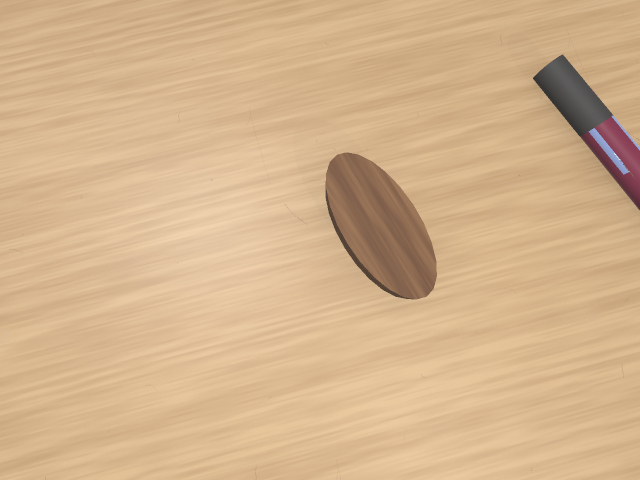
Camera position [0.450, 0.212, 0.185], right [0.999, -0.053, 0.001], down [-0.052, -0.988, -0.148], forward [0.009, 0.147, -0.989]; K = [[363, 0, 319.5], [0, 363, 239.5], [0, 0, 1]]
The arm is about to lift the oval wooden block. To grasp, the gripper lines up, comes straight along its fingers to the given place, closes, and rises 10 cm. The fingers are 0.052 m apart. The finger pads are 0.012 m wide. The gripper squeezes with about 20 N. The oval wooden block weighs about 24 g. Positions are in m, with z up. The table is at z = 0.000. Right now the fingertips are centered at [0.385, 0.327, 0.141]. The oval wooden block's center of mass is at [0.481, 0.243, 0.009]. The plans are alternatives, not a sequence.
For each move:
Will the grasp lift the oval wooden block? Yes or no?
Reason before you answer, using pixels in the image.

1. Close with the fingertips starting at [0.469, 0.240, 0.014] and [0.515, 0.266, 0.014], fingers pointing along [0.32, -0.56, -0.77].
Open fingertips: [356, 232] and [444, 176]
Their height above the table: 0.014 m
Way in: a finger hits the oval wooden block at [333, 216].
Answer: No

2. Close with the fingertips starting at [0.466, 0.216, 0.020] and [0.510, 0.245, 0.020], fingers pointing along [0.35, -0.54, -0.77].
Open fingertips: [354, 282] and [443, 216]
Their height above the table: 0.020 m
Way in: clear.
The fingers overlap it by 0.002 m from their tips.
Width at the pads: 0.035 m
Once gripped, the pads press on it about 10° from head-on.
Weight: about 24 g
Center of mass: [377, 227]
The pads can hold that.
Answer: Yes

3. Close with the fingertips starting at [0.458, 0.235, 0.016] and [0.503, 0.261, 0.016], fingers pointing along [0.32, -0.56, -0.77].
Open fingertips: [332, 244] and [422, 185]
Their height above the table: 0.016 m
Way in: clear.
The fingers overlap it by 0.007 m from their tips.
Width at the pads: 0.036 m
Once gripped, the pads press on it about 5° from head-on.
Weight: about 24 g
Center of mass: [377, 227]
The pads can hold that.
Answer: Yes

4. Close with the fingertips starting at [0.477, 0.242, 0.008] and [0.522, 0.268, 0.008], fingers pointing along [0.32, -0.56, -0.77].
Open fingertips: [370, 229] and [455, 174]
Their height above the table: 0.008 m
Way in: a finger hits the oval wooden block at [351, 199].
Answer: No

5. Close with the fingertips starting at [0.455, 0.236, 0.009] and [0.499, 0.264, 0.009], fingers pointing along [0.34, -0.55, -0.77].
Open fingertips: [327, 243] and [411, 184]
Their height above the table: 0.009 m
Way in: clear.
The fingers overlap it by 0.016 m from their tips.
Width at the pads: 0.035 m
Once gripped, the pads press on it head-on.
Weight: about 24 g
Center of mass: [377, 227]
The pads can hold that.
Answer: Yes

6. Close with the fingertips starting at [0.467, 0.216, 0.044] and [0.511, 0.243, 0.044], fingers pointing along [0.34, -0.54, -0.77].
Open fingertips: [362, 281] and [467, 206]
Their height above the table: 0.044 m
Way in: clear.
Between the pads: nothing. They close 0.029 m short of it.
Answer: No

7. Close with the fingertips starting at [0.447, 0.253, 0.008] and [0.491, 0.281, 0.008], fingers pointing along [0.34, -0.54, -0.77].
Open fingertips: [309, 210] and [392, 153]
Their height above the table: 0.008 m
Way in: clear.
The fingers overlap it by 0.015 m from their tips.
Width at the pads: 0.029 m
Once gripped, the pads press on it about 20° from head-on.
Weight: about 24 g
Center of mass: [377, 227]
The pads can hold that.
Answer: Yes

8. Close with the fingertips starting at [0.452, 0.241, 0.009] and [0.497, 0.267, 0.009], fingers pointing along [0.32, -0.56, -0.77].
Open fingertips: [319, 234] and [406, 179]
Their height above the table: 0.009 m
Way in: clear.
The fingers overlap it by 0.016 m from their tips.
Width at the pads: 0.035 m
Once gripped, the pads press on it head-on.
Weight: about 24 g
Center of mass: [377, 227]
The pads can hold that.
Answer: Yes
